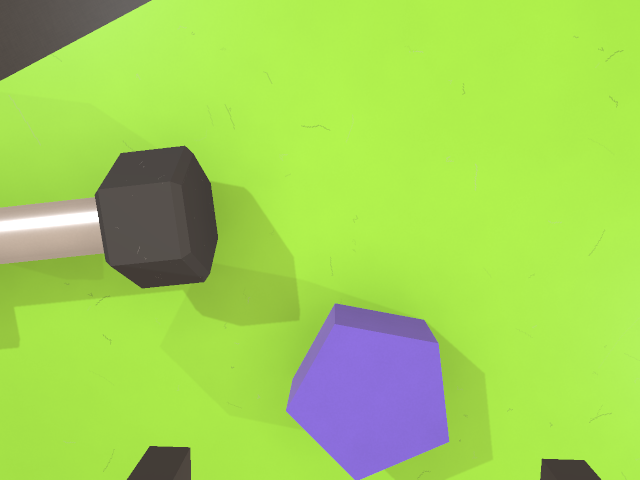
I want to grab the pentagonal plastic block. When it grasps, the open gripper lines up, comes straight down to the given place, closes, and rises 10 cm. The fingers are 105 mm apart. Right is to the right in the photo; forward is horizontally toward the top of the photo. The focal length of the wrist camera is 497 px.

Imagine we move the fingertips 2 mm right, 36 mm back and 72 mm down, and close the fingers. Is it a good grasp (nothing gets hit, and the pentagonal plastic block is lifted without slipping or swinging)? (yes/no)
no

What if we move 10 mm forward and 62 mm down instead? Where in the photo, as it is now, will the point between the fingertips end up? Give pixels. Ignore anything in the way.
(355, 370)

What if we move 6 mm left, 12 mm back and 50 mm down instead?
(340, 433)
